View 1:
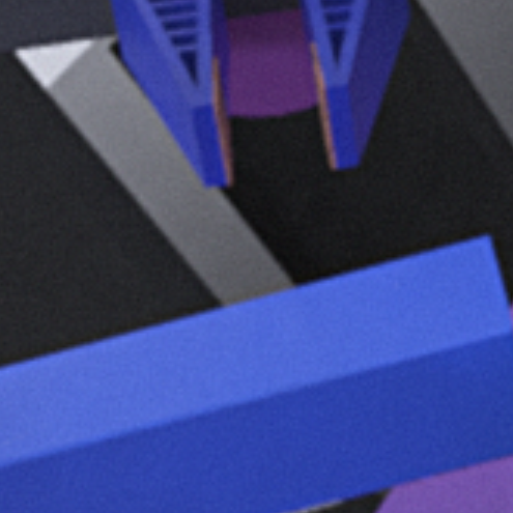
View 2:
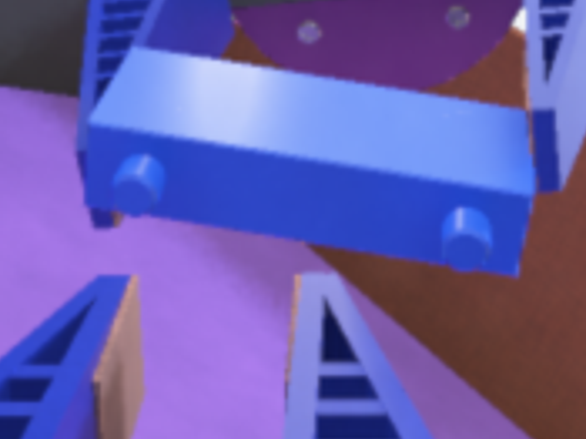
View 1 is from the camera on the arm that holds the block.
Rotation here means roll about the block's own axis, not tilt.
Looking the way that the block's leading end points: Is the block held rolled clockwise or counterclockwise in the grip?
counterclockwise

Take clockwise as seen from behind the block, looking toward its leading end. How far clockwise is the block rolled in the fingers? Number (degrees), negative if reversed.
-16

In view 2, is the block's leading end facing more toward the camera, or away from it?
toward

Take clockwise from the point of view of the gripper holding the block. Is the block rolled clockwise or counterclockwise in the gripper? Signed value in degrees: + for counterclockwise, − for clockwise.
+16

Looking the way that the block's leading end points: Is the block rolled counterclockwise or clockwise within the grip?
counterclockwise
